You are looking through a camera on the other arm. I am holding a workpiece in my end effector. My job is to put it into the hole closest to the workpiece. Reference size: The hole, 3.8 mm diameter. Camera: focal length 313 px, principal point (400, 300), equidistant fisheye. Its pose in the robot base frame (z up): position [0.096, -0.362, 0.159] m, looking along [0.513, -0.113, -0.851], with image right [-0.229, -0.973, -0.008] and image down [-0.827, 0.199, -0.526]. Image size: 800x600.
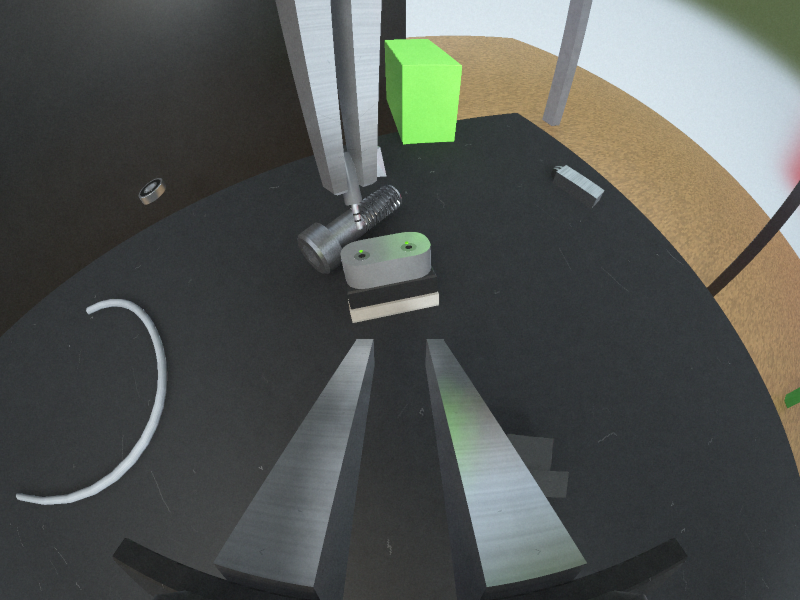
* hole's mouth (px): (362, 255)
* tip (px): (359, 228)
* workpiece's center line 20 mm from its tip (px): (351, 190)
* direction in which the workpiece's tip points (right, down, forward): [0.17, 0.83, 0.53]

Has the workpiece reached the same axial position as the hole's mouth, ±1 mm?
no
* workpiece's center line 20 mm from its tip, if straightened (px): (354, 191)
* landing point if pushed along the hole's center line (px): (364, 255)
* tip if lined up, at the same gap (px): (357, 229)

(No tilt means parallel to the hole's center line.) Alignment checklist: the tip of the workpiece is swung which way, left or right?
right

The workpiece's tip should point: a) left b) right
a

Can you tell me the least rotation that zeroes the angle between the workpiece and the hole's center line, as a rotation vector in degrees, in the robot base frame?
[3, -9, -1]

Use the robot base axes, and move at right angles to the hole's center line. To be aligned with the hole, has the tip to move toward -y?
no

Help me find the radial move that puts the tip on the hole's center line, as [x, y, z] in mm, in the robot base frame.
[-0.1, 1.3, 0.0]

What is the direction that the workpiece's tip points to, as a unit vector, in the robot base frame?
[-0.45, -0.06, -0.89]

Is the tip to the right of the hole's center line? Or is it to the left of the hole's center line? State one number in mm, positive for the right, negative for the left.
+1.3

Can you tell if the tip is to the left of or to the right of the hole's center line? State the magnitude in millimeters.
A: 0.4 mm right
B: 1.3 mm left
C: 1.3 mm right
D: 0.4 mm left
C

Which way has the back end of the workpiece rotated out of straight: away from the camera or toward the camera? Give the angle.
Away from the camera, 8.9°

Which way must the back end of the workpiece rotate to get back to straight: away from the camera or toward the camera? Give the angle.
Toward the camera, 8.9°
